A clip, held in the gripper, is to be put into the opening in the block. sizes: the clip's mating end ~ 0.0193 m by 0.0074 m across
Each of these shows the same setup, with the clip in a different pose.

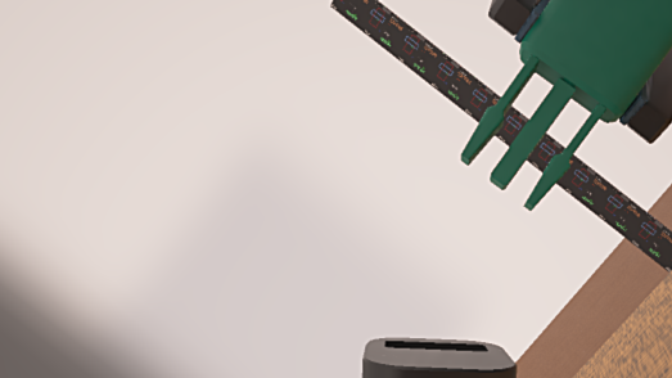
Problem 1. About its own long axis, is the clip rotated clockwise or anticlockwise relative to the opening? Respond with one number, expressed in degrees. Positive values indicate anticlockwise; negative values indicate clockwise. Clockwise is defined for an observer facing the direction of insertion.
-7.5
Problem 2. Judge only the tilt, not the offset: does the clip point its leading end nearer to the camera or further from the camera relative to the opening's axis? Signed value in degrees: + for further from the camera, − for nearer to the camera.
-5.4
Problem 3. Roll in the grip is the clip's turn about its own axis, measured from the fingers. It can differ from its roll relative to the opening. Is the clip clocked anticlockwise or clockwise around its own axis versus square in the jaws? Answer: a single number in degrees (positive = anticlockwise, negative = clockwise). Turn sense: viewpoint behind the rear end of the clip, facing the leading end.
-7.5
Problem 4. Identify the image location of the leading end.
[496, 183]
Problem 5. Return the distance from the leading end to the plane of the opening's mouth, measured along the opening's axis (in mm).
31.9

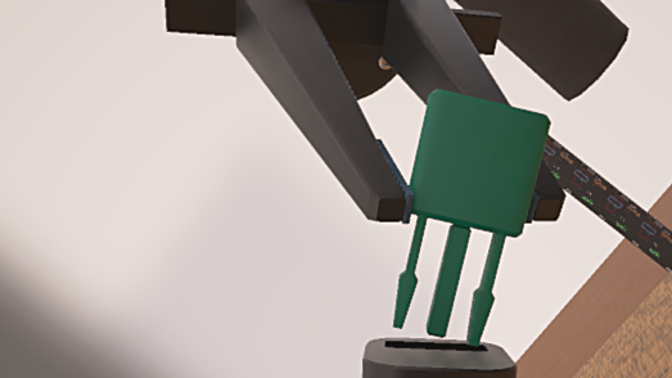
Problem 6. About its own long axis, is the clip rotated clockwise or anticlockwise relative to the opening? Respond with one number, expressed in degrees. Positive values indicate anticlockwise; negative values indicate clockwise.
-0.9
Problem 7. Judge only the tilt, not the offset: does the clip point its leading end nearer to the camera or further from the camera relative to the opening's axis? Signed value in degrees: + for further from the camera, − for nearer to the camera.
-0.9
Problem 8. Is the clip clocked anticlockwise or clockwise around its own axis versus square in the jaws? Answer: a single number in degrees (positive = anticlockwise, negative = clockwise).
-18.5
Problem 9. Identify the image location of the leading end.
[434, 334]
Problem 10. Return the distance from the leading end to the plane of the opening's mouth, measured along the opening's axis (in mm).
2.0

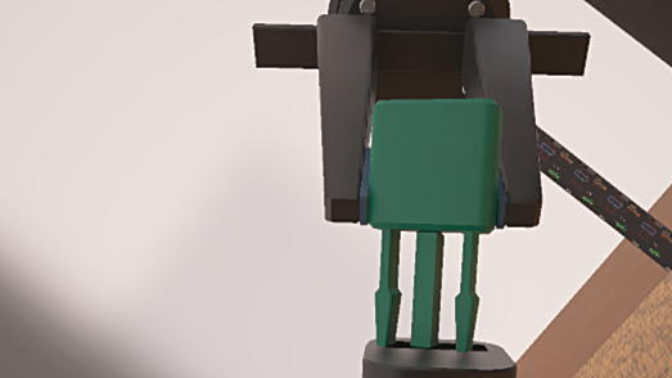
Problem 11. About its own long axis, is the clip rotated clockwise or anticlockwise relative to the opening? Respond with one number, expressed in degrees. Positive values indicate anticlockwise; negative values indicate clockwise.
-15.7
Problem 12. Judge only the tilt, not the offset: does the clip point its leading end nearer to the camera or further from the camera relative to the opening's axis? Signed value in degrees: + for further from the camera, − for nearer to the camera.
-4.3
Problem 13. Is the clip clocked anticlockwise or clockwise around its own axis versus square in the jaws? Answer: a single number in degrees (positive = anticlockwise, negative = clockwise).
-15.6
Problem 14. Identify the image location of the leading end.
[424, 347]
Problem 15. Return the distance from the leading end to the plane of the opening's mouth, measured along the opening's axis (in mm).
0.5
